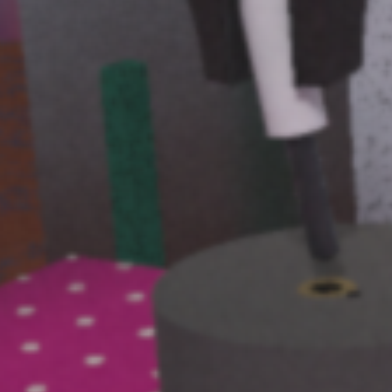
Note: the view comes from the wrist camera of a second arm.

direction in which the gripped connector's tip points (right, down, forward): [0.21, 0.95, 0.21]
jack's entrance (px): [326, 288]
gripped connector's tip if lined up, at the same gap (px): [324, 257]
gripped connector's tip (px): [325, 257]
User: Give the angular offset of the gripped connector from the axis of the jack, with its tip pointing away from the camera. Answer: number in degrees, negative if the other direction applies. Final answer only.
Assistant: -2
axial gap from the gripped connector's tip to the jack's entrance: 4.3 mm
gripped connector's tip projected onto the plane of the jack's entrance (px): [327, 288]
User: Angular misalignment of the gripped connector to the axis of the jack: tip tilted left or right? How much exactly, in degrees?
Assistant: 9° right
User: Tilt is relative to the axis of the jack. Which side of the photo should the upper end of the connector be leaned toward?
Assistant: The right.
